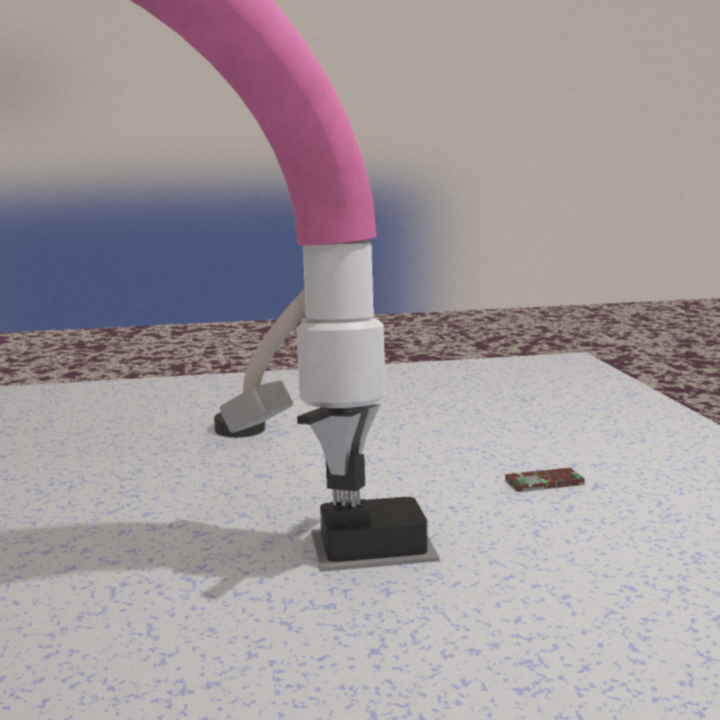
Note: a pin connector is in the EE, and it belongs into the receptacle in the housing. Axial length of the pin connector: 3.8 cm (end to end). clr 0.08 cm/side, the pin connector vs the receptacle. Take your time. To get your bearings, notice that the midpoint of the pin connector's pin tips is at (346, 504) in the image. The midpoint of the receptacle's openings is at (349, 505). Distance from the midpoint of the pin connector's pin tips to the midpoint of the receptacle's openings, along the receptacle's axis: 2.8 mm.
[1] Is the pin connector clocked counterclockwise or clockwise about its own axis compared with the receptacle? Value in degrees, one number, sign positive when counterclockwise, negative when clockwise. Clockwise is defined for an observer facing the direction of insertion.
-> -34
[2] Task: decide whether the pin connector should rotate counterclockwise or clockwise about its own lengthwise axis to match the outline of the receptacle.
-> Counterclockwise
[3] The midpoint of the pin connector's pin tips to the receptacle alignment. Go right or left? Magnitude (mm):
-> Right, 2.3 mm
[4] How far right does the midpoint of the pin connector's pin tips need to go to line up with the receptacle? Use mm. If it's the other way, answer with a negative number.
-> 2.3
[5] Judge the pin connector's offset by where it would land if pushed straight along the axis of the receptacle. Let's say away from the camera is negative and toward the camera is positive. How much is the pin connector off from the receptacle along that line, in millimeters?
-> +4.3 mm
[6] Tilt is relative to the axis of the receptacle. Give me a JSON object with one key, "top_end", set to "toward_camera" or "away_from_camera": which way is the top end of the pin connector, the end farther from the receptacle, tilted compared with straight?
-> {"top_end": "away_from_camera"}
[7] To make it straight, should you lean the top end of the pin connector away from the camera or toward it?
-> toward
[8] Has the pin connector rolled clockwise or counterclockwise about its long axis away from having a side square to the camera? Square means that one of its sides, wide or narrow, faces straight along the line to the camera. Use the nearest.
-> Clockwise
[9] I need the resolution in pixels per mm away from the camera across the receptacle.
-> 0.5
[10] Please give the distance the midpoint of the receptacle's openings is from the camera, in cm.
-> 69.3 cm
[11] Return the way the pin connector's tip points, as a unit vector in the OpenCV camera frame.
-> [0.03, 0.99, 0.12]
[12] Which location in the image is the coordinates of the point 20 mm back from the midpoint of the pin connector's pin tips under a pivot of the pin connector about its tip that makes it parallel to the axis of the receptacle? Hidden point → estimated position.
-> (346, 479)
